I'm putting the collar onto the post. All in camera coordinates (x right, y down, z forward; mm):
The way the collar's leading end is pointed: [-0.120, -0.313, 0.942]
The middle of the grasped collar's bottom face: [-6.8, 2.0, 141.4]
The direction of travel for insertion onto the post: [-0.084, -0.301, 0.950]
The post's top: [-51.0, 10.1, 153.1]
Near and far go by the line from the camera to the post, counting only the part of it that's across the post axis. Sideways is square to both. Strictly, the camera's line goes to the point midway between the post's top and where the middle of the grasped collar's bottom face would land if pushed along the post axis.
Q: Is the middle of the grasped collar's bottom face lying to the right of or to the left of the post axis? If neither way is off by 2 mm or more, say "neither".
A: Right
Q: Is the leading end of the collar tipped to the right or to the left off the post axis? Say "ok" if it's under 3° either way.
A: ok
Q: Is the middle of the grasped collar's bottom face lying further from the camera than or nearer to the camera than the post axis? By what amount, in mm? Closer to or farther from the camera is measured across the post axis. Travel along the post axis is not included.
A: Nearer, 24.6 mm
